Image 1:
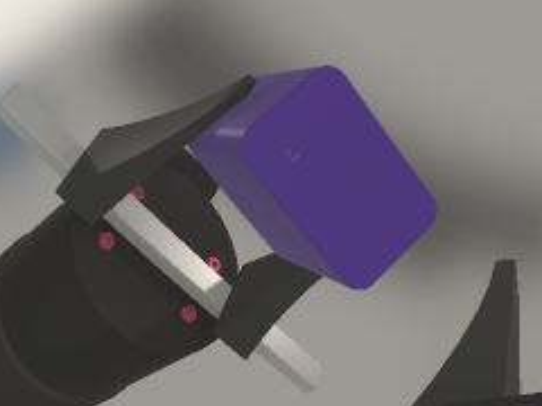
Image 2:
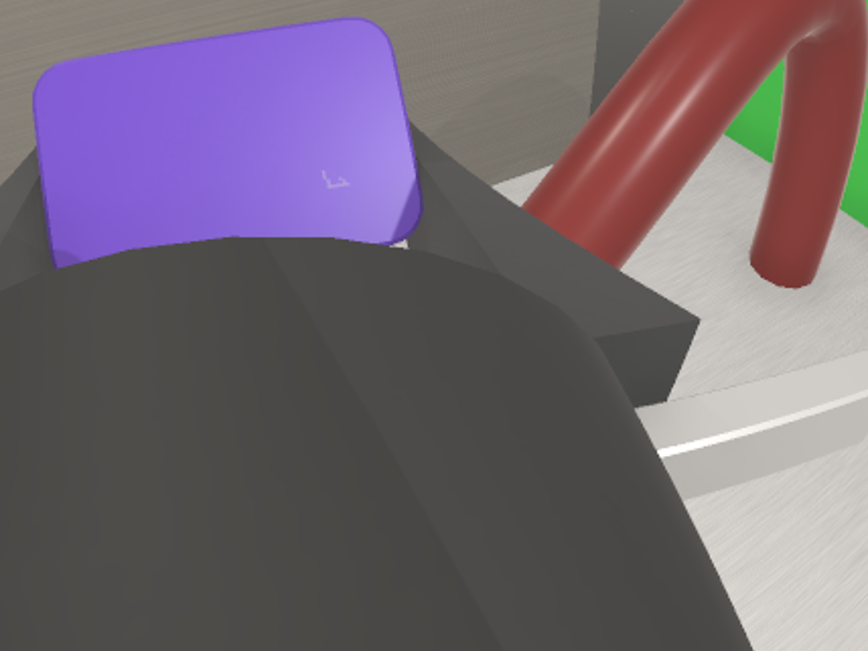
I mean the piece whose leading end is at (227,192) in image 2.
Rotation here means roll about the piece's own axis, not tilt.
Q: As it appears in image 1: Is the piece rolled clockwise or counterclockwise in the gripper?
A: Clockwise
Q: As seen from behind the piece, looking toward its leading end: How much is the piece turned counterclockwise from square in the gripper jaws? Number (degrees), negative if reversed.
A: 6
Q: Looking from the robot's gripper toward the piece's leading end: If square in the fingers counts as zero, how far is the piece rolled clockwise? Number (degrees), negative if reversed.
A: -6
